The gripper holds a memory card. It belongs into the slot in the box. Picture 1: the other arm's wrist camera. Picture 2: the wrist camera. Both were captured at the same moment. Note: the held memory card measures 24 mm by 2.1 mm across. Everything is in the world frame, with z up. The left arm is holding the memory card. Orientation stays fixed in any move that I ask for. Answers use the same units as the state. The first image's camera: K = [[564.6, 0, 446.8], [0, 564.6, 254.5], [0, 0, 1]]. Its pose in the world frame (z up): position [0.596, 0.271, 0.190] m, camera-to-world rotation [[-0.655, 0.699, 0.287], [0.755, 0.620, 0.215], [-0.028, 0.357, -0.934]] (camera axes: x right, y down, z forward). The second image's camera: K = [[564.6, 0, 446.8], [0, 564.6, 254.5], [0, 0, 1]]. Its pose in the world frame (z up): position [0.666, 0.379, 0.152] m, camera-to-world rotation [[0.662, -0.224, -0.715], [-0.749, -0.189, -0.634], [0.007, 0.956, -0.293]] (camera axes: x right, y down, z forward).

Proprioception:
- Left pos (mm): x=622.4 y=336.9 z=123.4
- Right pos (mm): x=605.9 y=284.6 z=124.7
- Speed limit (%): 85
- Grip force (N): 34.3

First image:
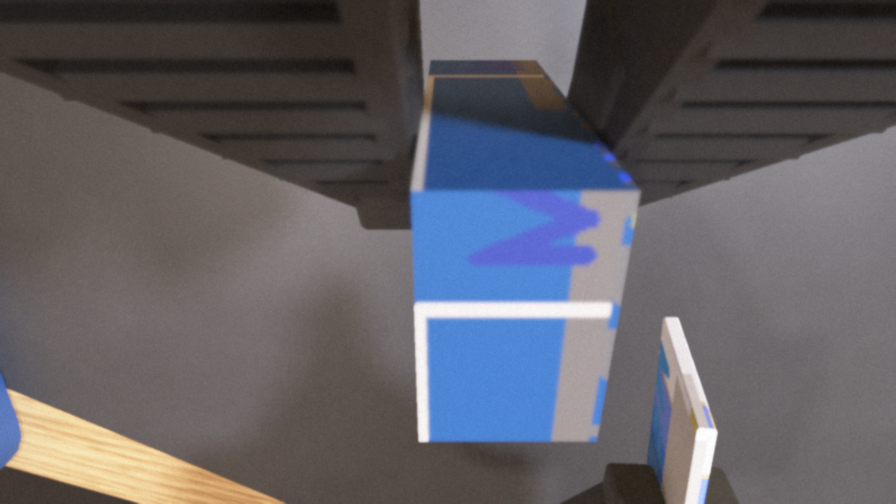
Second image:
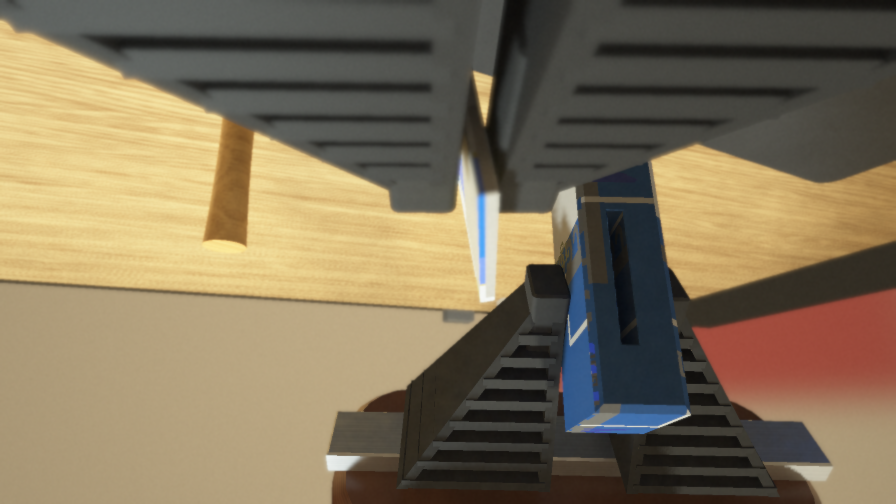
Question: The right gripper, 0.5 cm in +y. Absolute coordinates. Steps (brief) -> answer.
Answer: Now at x=605.9 y=284.6 z=124.7
Move by x=0.0 y=5.0 z=0.0
x: 605.9 + 0.0 = 605.9
y: 284.6 + 5.0 = 289.6
z: 124.7 + 0.0 = 124.7
Answer: x=605.9 y=289.6 z=124.7
